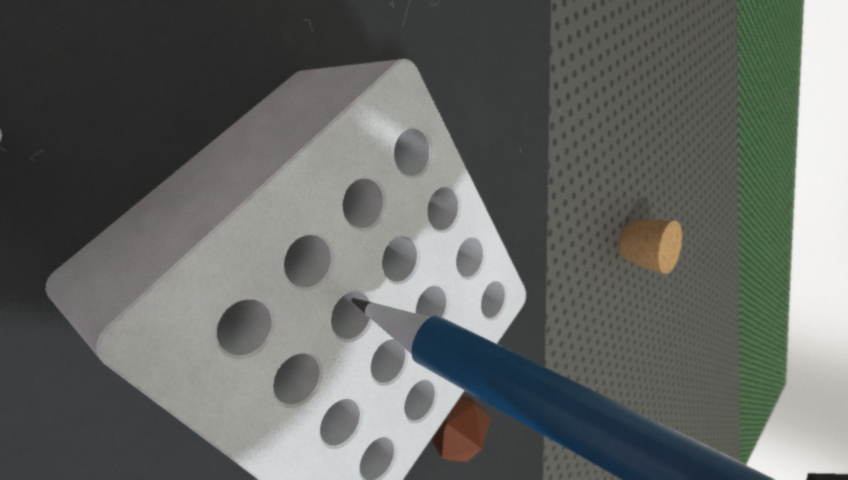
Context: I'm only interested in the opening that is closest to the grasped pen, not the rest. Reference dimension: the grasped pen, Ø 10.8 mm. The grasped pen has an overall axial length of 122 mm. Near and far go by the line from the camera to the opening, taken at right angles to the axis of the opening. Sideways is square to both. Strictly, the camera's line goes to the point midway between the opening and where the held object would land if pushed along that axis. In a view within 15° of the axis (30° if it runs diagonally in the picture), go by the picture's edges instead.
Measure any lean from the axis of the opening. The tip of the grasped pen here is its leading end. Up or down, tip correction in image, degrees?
Down 4°
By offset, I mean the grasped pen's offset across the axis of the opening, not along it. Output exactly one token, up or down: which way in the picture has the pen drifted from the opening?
up
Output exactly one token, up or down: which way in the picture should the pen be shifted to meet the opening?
down
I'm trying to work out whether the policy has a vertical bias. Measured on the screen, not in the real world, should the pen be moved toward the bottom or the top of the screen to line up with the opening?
Bottom
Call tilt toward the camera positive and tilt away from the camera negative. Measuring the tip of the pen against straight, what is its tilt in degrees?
+11°
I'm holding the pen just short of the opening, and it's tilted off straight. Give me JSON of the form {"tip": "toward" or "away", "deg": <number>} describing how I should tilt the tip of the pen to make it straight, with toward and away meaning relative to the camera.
{"tip": "away", "deg": 11}
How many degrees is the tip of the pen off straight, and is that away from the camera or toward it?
11°, toward the camera
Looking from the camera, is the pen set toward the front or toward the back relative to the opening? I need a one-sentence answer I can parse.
It is set toward the front.
